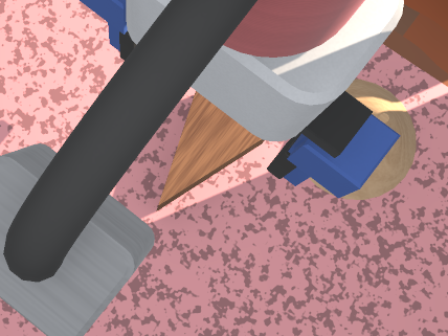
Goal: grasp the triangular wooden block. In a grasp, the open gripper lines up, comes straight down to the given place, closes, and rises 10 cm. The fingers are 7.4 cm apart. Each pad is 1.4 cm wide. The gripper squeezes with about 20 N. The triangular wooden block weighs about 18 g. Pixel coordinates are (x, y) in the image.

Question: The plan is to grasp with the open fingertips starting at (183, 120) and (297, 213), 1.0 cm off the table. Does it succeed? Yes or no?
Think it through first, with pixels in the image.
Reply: Way in: a finger hits the triangular wooden block at (194, 100).
Answer: No
